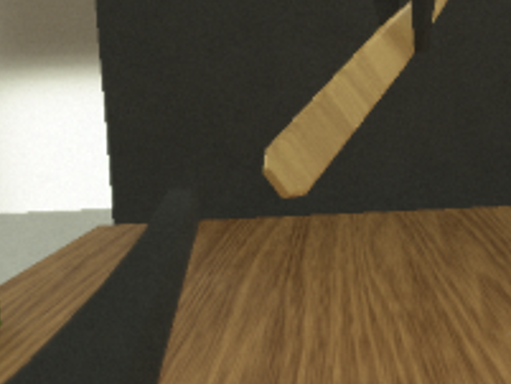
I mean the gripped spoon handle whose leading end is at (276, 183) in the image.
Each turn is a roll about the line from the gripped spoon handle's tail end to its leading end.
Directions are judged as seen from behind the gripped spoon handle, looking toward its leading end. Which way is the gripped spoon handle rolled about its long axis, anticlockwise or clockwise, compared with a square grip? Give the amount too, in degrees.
23.9° clockwise
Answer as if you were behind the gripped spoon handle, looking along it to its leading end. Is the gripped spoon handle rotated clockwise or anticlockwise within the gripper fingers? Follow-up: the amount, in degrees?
23.9° clockwise
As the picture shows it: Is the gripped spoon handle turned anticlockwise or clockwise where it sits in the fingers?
Anticlockwise
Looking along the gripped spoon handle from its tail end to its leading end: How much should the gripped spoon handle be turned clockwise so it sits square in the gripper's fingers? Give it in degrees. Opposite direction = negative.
-23.9
